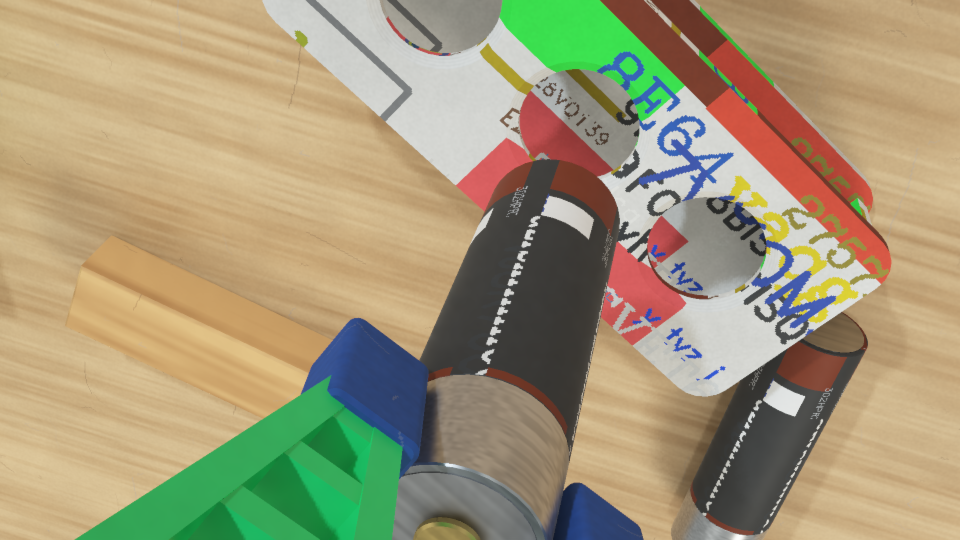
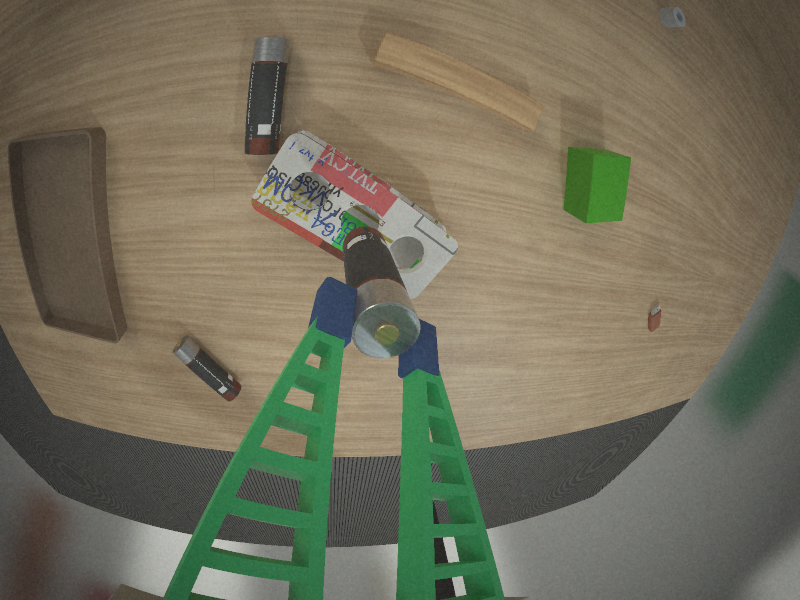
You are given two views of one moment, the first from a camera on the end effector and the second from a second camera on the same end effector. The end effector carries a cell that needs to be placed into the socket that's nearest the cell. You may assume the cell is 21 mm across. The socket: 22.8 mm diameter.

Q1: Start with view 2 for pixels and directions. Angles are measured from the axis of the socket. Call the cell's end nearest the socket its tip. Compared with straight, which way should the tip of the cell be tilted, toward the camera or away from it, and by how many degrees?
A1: Toward the camera, 2°
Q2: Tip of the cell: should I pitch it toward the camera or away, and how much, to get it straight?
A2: Toward, 2°
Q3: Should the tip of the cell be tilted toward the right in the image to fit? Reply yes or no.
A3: yes
